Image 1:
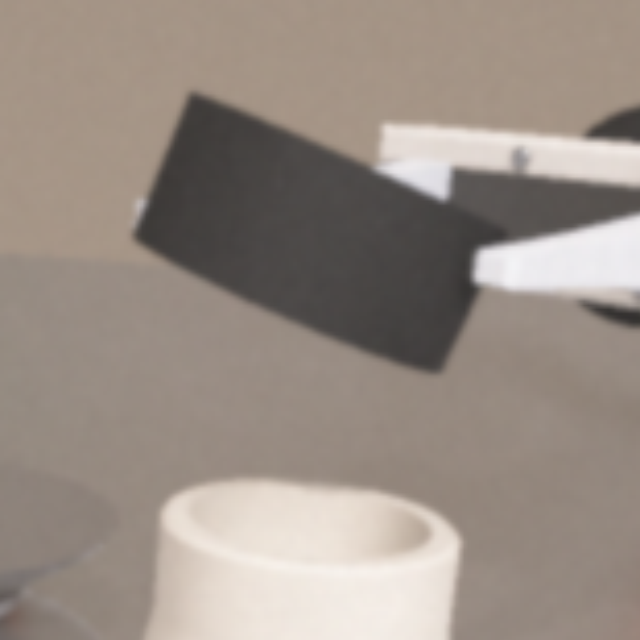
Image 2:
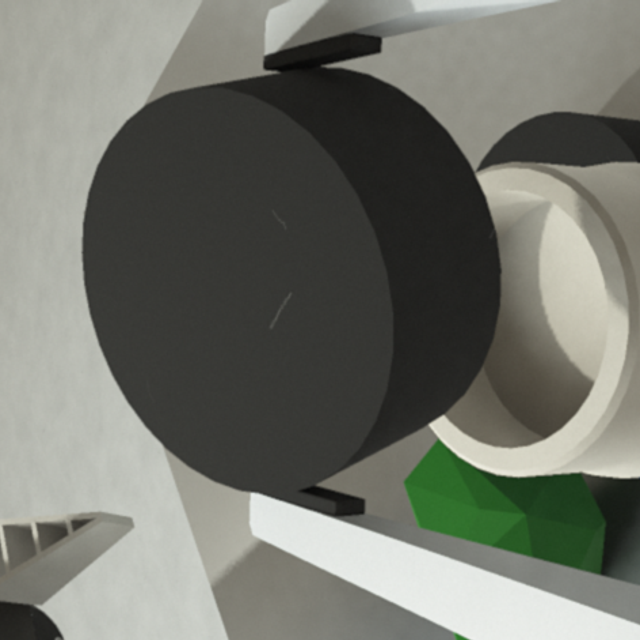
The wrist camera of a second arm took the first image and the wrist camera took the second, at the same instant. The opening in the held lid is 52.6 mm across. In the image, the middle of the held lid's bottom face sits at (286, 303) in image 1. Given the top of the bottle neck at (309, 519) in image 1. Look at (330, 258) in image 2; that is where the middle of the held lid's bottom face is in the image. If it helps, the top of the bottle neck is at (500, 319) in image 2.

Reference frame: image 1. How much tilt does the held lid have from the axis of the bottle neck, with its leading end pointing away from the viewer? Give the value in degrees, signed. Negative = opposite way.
-4
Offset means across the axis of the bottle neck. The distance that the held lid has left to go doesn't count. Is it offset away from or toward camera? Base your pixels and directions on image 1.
Away
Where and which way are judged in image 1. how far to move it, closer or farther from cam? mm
closer, 5.0 mm
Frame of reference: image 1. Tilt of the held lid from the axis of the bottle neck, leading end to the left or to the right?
left
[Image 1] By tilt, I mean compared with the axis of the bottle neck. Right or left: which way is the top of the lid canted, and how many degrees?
Right, 19 degrees
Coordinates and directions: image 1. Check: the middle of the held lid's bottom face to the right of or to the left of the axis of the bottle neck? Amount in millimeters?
left, 7.5 mm
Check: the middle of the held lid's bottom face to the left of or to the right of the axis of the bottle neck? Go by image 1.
left
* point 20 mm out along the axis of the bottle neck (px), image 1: (321, 406)
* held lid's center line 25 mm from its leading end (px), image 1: (348, 163)
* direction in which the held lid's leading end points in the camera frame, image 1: [-0.39, 0.89, 0.25]
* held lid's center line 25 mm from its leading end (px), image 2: (219, 296)
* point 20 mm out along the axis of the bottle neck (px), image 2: (408, 318)
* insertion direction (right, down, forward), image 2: [0.89, 0.00, 0.46]
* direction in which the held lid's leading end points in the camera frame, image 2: [0.74, -0.24, 0.63]
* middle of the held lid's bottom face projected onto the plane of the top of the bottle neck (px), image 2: (503, 264)
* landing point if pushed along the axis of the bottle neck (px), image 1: (267, 507)
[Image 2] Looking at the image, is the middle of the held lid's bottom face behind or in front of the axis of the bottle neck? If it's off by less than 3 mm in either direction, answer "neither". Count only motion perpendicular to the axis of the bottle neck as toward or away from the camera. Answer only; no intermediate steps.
neither
